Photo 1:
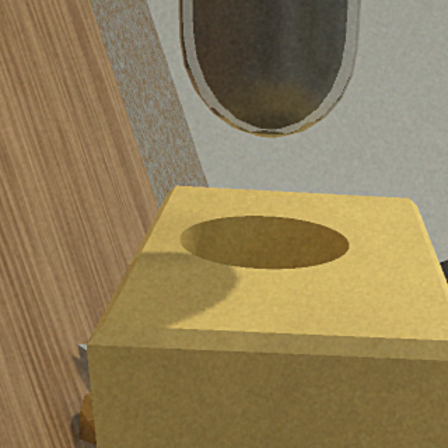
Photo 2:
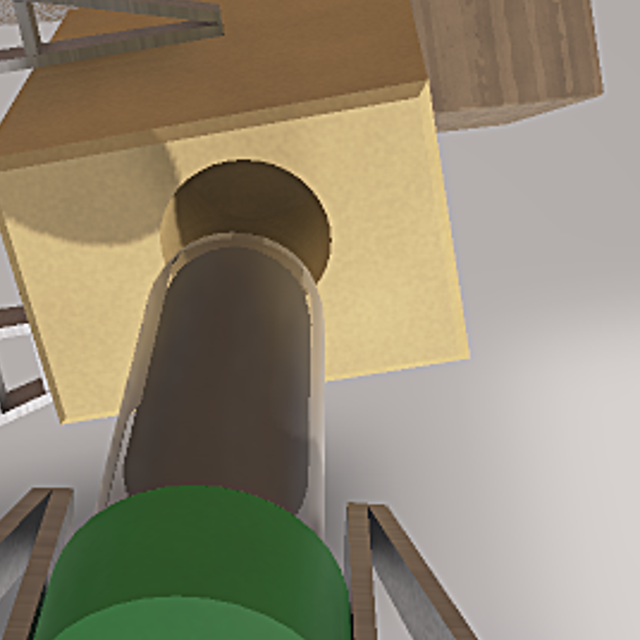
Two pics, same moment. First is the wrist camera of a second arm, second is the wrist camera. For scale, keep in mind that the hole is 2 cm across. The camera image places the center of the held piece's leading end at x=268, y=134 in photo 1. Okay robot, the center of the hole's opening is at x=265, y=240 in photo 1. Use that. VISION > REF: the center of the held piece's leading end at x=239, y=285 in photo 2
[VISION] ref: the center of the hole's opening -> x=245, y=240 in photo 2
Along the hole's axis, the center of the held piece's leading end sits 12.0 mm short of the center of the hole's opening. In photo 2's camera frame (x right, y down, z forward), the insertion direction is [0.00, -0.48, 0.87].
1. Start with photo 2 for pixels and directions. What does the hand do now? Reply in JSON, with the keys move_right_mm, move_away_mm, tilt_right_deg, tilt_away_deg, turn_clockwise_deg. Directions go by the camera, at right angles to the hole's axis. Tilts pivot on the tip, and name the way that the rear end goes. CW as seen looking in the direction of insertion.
{"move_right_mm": 0.2, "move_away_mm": -0.2, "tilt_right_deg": 0, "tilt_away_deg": 0, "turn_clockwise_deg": 0}
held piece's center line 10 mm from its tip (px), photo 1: x=270, y=33
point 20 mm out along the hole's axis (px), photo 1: x=268, y=53
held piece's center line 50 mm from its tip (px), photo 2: x=207, y=545
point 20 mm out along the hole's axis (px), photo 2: x=237, y=314
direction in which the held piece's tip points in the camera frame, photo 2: [0.00, -0.48, 0.88]
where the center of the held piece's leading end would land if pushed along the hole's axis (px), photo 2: x=244, y=242
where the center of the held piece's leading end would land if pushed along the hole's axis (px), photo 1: x=266, y=241
